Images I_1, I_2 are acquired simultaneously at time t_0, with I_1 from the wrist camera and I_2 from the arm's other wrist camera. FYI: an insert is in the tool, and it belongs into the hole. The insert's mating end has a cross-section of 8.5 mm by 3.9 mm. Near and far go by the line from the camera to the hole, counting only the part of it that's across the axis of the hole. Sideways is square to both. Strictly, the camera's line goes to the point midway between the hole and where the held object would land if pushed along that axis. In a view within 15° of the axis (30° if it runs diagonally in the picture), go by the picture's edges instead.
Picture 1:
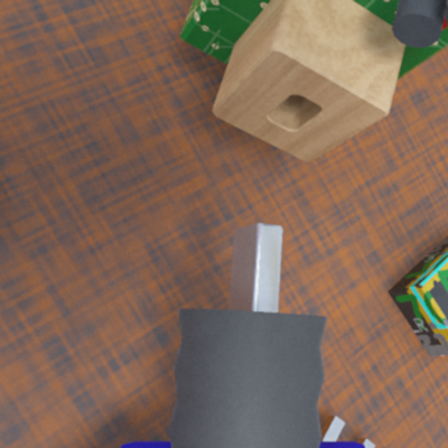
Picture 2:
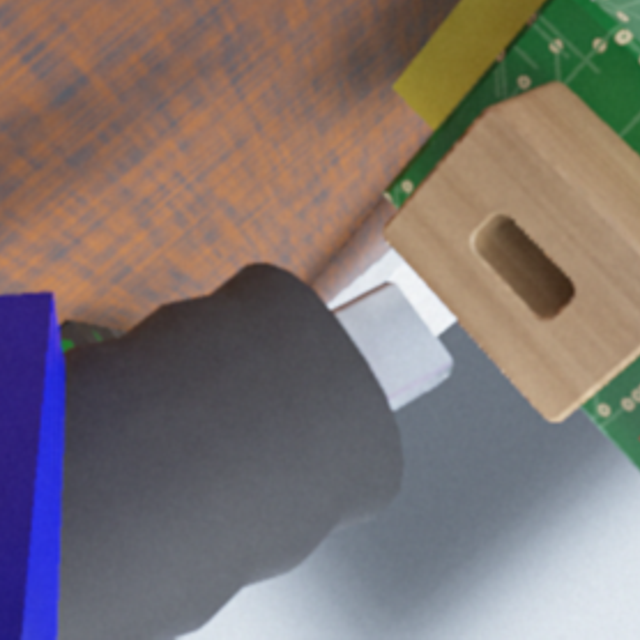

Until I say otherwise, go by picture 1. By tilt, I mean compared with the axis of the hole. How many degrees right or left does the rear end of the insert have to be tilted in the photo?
13° left.

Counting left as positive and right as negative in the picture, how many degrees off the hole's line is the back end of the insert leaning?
-13°

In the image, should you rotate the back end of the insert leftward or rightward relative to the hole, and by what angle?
Leftward, 13°

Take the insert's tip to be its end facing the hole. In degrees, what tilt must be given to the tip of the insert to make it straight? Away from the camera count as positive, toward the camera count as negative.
+10°

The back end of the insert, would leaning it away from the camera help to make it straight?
No
